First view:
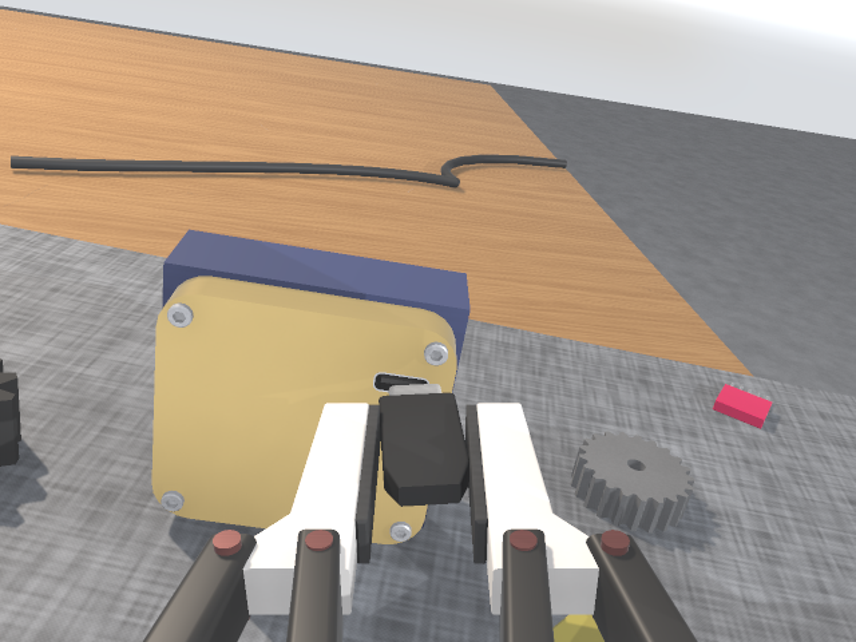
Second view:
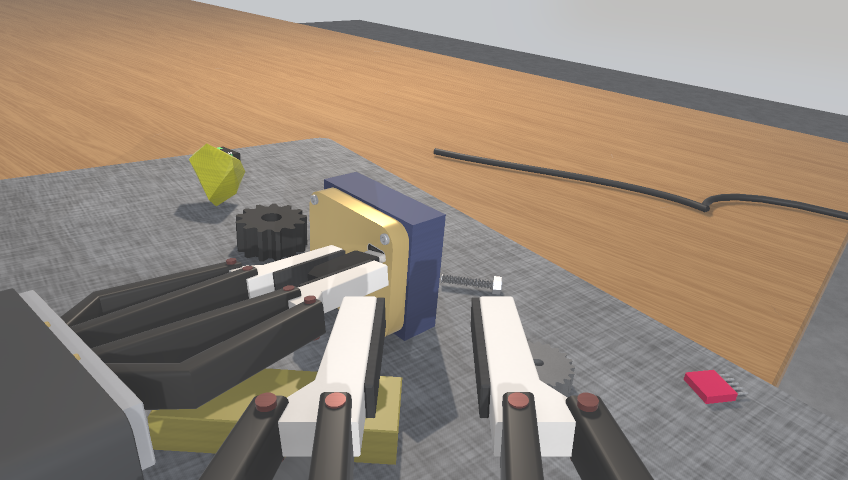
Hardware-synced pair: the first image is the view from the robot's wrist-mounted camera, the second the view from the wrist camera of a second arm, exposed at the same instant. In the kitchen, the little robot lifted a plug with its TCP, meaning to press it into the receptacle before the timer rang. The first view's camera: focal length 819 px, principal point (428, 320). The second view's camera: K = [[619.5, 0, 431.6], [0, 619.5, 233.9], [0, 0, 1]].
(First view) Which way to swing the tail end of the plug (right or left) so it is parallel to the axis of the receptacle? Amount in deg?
Left, 5°
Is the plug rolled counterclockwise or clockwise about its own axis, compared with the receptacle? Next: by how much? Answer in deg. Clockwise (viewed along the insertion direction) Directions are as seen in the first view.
Counterclockwise, 10°
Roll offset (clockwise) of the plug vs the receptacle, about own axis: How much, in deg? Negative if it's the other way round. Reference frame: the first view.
-10
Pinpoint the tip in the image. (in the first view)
(414, 391)
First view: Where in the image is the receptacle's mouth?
(401, 384)
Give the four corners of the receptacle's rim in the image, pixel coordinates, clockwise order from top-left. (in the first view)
(376, 372), (429, 380), (425, 396), (373, 388)
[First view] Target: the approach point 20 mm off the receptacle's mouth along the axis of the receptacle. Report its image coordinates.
(398, 432)
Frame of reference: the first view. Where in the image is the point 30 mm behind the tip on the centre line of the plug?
(426, 470)
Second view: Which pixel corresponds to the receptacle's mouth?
(376, 251)
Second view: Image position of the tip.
(377, 255)
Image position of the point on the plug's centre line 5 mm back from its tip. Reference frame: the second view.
(369, 258)
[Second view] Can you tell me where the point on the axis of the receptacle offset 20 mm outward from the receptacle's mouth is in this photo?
(343, 263)
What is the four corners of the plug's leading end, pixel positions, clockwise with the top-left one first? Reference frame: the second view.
(368, 249), (385, 254), (386, 262), (368, 257)
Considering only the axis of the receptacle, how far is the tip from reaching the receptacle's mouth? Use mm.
2.0 mm
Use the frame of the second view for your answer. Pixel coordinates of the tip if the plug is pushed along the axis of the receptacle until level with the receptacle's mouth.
(380, 254)
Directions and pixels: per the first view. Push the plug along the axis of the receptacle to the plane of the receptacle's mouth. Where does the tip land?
(414, 387)
